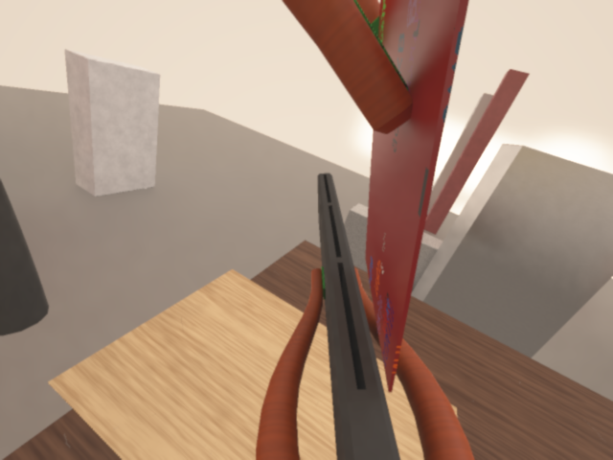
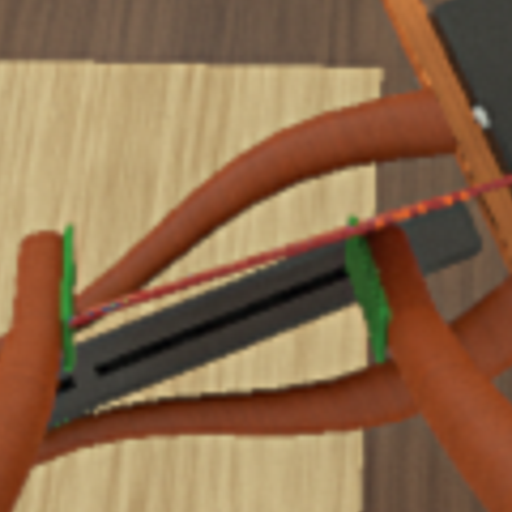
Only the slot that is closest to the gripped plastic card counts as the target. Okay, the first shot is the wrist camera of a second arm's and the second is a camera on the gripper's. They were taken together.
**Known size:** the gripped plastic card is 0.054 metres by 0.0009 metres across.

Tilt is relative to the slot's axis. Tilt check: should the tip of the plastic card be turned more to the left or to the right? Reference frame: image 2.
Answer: right
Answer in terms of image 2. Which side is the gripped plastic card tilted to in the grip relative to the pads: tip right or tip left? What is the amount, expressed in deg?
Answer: 0.0°
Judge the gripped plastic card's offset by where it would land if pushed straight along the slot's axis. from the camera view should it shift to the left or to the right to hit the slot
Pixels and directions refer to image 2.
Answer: to the right
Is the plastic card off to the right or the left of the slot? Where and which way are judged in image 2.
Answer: It's off to the left.
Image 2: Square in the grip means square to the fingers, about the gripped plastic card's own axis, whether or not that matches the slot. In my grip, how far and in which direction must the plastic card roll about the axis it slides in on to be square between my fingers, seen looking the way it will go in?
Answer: 16.0° clockwise
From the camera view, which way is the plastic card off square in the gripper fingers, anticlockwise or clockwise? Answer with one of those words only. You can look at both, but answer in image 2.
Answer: anticlockwise
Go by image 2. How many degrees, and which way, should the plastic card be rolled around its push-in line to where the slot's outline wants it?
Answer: 4.0° counterclockwise.
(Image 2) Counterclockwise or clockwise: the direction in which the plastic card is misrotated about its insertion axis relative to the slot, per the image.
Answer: clockwise
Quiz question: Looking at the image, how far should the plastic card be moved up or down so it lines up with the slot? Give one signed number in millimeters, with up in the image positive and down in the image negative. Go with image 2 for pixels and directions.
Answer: -9.1 mm
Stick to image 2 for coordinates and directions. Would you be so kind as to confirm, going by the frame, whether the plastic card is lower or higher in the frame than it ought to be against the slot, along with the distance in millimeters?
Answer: Higher, 9.1 mm
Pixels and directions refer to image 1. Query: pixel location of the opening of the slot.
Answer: (348, 310)
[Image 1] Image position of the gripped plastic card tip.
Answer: (375, 309)
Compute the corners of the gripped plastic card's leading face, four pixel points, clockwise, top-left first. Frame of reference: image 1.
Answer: (365, 260), (367, 260), (390, 387), (387, 387)
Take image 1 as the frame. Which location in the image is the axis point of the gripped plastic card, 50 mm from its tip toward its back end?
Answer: (388, 168)
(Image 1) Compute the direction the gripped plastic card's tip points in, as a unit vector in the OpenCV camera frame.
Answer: [0.07, 0.83, 0.55]
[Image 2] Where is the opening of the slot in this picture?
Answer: (236, 315)
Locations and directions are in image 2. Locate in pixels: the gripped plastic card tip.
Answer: (231, 264)
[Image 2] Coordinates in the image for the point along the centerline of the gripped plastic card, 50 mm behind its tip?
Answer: (262, 257)
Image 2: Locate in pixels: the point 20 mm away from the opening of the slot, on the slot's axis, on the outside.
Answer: (239, 317)
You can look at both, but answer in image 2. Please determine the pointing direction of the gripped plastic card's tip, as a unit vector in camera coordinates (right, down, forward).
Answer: [0.03, 0.20, 0.98]
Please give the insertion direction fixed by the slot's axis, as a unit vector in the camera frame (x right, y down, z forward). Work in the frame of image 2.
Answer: [0.09, 0.21, 0.97]
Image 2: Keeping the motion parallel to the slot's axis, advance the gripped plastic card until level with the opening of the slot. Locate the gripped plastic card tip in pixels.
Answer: (231, 265)
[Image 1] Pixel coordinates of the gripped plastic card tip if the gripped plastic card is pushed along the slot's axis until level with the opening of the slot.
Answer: (374, 315)
